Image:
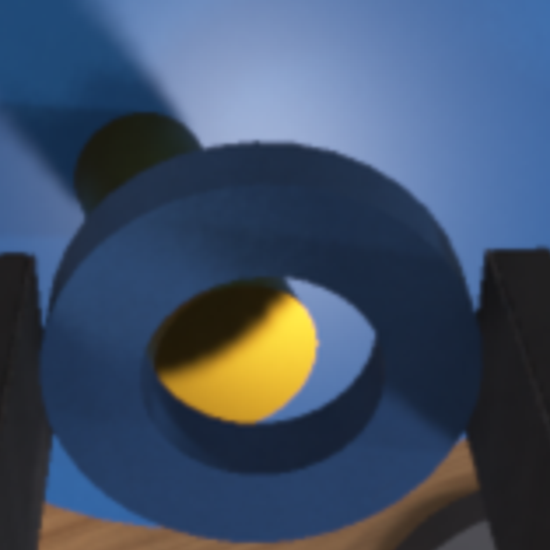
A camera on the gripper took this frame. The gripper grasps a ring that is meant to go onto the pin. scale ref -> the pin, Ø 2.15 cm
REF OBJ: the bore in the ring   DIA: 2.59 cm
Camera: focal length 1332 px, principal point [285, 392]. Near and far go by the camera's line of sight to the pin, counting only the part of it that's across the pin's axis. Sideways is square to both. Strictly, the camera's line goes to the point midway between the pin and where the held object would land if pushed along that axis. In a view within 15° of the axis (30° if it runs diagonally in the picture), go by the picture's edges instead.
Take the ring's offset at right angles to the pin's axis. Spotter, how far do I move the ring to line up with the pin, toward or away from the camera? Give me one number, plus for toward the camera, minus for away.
-13.8 mm
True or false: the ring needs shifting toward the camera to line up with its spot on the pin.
False
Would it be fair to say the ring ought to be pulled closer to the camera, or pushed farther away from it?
pushed
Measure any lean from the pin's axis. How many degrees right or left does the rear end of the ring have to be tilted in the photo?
14° right.
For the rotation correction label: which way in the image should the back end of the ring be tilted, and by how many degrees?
Right, 14°
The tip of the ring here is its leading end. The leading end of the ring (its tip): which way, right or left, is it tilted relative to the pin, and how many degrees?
Right, 14°
